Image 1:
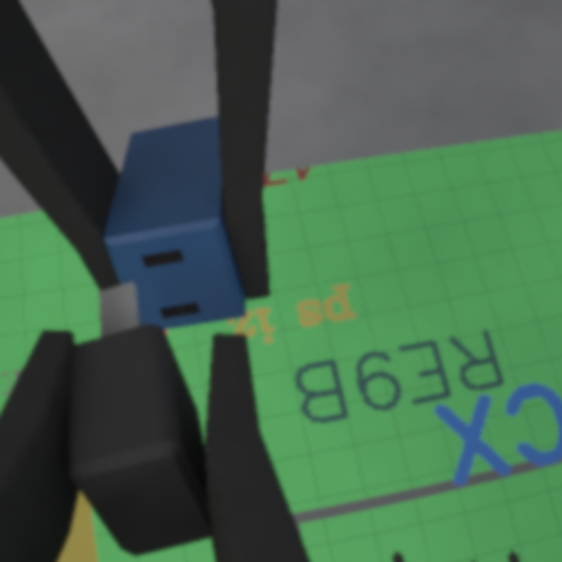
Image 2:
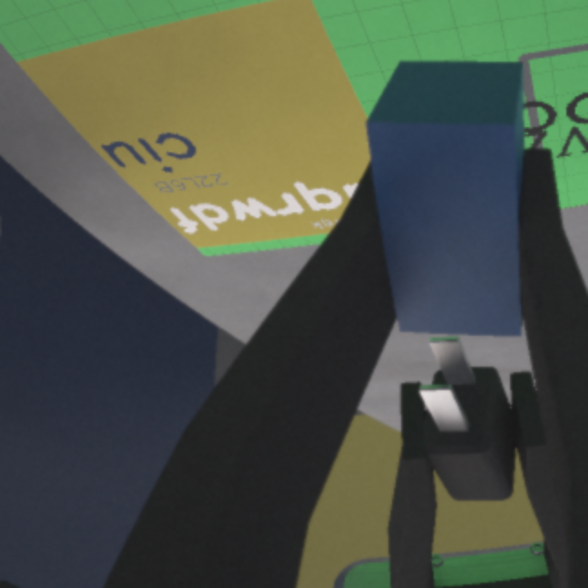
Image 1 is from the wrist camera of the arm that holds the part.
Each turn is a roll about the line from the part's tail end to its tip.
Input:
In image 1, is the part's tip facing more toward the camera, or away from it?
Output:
Away

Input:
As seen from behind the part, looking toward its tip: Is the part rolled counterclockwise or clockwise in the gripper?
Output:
Counterclockwise

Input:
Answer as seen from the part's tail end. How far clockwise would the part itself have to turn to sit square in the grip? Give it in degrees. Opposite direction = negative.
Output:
13
